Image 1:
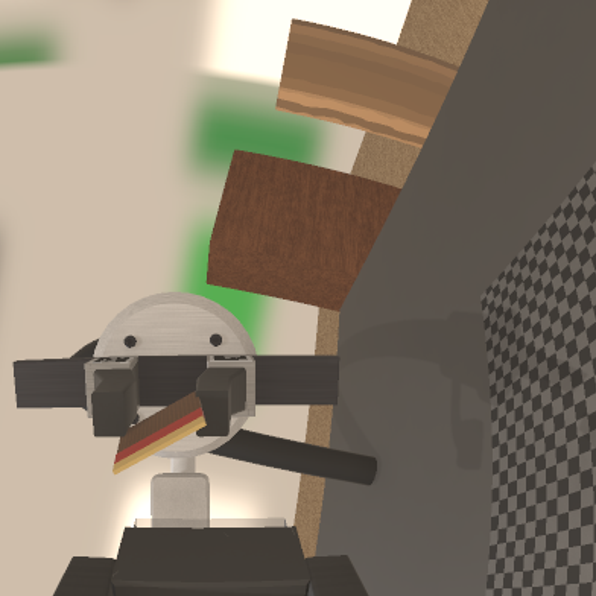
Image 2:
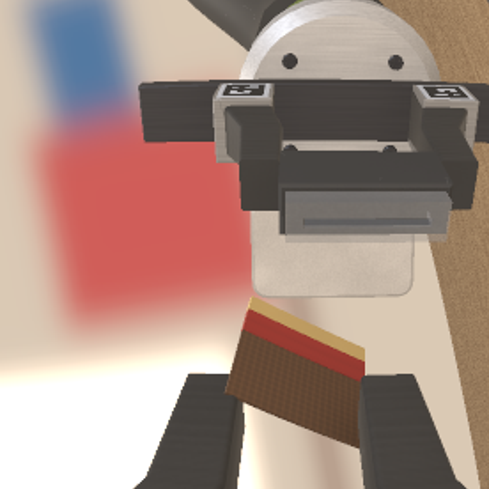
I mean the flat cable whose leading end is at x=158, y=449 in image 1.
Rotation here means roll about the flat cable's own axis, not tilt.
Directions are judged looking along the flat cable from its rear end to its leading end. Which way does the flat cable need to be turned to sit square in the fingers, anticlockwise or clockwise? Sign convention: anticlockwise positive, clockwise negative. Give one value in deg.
+28

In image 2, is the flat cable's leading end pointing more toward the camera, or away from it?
away

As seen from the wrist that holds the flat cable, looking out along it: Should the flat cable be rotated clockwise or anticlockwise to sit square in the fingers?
anticlockwise
